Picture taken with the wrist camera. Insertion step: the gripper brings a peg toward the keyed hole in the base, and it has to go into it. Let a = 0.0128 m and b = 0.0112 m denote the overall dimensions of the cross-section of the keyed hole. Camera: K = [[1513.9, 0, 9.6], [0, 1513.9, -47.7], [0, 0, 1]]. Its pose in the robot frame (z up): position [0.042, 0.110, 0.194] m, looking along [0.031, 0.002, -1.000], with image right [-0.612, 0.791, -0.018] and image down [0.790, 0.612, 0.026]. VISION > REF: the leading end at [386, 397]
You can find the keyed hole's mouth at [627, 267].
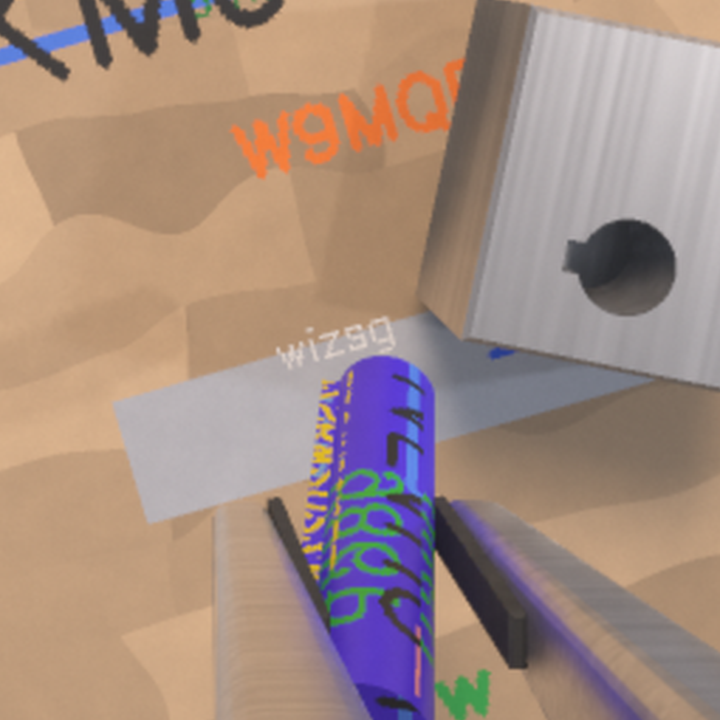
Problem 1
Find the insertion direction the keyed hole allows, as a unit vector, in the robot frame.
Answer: [0.00, 0.00, -1.00]
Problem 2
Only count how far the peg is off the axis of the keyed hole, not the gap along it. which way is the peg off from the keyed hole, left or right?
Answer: left
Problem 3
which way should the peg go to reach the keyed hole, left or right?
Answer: right
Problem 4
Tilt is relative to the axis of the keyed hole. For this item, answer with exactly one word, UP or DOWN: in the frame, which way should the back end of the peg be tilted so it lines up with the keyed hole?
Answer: UP
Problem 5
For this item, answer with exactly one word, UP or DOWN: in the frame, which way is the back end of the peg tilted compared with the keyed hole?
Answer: DOWN
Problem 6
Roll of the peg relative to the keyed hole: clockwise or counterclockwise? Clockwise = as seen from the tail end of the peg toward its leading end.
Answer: Counterclockwise
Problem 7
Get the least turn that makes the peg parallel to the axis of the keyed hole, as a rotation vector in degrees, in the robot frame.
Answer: [-1, -22, 0]
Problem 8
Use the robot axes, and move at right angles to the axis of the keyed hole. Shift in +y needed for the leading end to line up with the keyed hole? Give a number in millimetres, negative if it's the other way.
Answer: 17
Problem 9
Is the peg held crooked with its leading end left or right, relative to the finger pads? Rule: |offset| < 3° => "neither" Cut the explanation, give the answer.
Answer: Right
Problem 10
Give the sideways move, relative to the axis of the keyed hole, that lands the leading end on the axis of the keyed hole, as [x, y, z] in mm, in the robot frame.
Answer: [-27.0, 17.2, 0.0]
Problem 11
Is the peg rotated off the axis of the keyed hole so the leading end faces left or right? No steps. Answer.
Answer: Right
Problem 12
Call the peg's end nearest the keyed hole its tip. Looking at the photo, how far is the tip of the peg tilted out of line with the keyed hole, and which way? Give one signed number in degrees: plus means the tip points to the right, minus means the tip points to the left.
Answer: 14.1°
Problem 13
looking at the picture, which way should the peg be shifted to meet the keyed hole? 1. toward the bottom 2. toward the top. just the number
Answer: 2
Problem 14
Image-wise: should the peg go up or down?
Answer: Up
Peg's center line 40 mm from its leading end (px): [370, 678]
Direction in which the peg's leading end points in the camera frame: [0.26, -0.30, 0.92]
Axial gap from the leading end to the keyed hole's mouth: 13 mm
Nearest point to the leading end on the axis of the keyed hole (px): [675, 296]
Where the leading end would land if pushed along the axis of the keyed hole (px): [360, 360]
